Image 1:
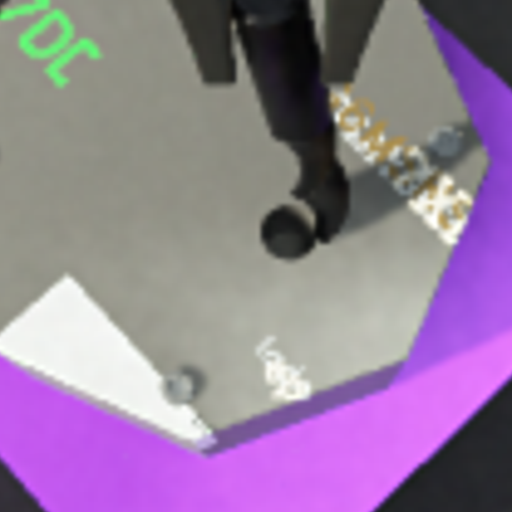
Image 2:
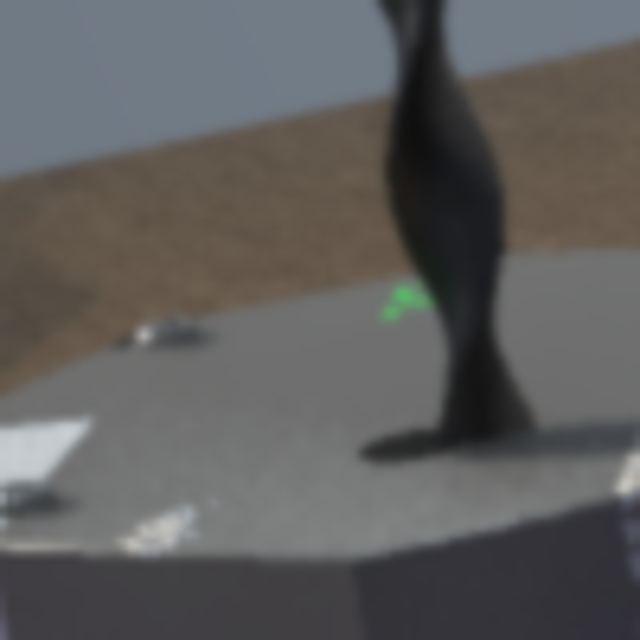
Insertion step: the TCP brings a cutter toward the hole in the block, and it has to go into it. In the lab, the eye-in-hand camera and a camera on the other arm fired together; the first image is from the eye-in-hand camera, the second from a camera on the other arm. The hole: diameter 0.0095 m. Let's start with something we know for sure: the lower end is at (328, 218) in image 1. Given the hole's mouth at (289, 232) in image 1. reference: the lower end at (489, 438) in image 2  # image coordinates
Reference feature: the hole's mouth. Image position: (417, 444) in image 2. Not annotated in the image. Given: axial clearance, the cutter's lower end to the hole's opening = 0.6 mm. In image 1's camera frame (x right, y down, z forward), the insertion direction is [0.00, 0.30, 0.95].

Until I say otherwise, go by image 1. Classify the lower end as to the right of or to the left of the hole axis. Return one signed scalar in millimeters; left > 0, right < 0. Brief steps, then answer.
Lower end at (328, 218), hole at (289, 232)
Gap along the axis ≈ 0.6 mm
Pushed straight in, it lands at (328, 219)
Its miss has a component of 38.8 px right
Scale that way ≈ 6.11 px/mm
Offset = 38.8 / 6.11 = 6.4 mm
Answer: -6.4

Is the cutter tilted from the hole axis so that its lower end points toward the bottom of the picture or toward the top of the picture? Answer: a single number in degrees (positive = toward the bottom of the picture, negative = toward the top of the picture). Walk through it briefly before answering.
Lower end at (328, 218)
50 mm back along its center line: (291, 84)
If it were straight, that would be at (342, 116)
The difference has a component of 34.3 px toward the top of the picture
At about 7.38 px/mm, that's 34.3 / 7.38 = 4.6 mm
Its rear end leans asin(4.6 / 50) = 5° that way, so its lower end points toward the bottom of the picture
Answer: +5

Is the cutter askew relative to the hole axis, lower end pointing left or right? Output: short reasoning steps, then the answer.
Lower end at (328, 218)
50 mm back along its center line: (291, 84)
If it were straight, that would be at (342, 116)
The difference has a component of 50.9 px left
At about 7.94 px/mm, that's 50.9 / 7.94 = 6.4 mm
Its rear end leans asin(6.4 / 50) = 7° that way, so its lower end points right
Answer: Right
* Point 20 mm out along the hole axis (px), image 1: (290, 199)
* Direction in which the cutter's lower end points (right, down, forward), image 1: [0.13, 0.39, 0.91]
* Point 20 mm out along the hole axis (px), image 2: (373, 194)
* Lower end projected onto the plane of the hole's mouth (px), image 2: (490, 445)
